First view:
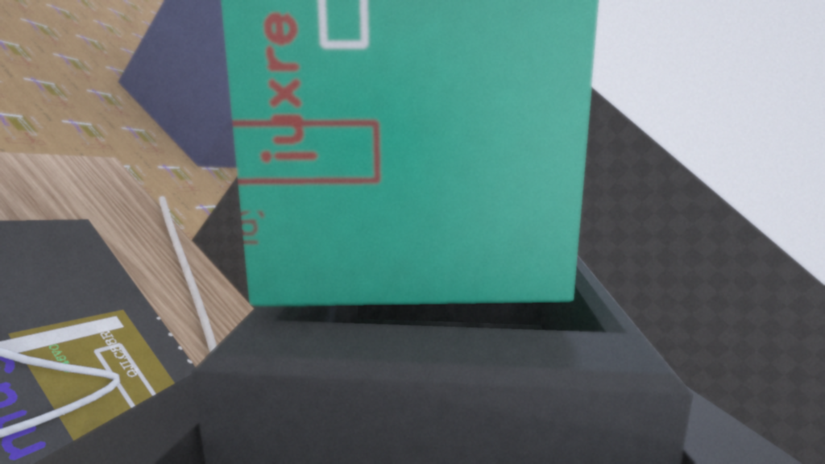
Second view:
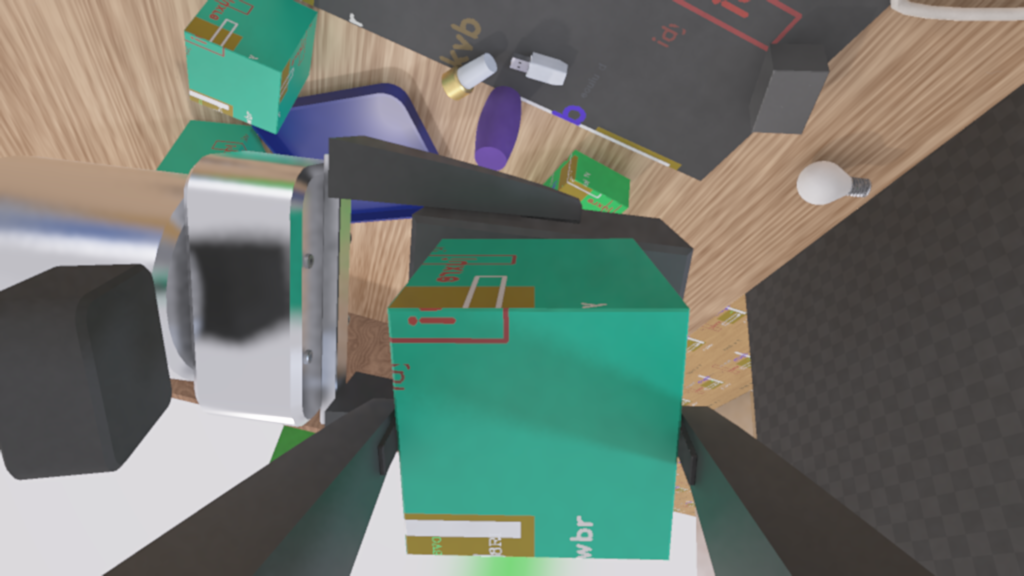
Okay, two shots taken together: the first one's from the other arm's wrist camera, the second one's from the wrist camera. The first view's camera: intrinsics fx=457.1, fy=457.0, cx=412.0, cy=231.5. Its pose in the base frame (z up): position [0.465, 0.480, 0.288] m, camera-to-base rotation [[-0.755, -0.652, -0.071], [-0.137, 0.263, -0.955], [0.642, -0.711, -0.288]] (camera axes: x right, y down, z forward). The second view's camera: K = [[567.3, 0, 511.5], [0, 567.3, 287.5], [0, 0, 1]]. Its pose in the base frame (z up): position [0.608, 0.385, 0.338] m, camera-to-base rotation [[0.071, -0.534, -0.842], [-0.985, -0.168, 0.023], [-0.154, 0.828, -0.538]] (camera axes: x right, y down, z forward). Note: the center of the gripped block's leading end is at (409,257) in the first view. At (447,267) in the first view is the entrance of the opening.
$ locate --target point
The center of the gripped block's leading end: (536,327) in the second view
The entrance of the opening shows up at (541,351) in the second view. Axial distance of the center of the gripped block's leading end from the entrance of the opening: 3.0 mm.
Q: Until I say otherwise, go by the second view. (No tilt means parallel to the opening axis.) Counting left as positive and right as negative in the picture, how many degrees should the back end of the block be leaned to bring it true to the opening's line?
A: 2°

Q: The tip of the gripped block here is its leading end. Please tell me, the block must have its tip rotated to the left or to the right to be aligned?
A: To the right.

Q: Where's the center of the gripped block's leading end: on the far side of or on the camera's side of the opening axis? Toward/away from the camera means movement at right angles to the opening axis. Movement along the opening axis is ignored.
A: Camera's side

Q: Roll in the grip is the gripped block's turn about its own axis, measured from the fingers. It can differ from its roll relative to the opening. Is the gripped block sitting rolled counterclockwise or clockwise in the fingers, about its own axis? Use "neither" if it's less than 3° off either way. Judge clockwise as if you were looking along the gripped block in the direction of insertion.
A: neither

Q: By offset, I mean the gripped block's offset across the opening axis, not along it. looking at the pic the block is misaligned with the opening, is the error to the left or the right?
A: to the left

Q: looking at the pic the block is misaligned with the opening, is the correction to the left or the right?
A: to the right

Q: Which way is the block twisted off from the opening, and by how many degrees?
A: Counterclockwise, 7°
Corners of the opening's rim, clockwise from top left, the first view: (354,233), (547,236), (611,327), (288,316)
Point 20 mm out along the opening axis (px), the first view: (448,184)
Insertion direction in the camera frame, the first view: [0.01, 0.96, 0.26]
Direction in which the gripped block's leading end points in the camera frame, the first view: [0.00, 0.97, 0.24]
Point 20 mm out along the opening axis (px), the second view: (540,378)
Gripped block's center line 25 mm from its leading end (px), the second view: (536,360)
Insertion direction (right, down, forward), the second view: [0.07, -0.28, 0.96]
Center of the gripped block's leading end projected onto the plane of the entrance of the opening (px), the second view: (537,324)
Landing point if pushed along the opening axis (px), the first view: (409,270)
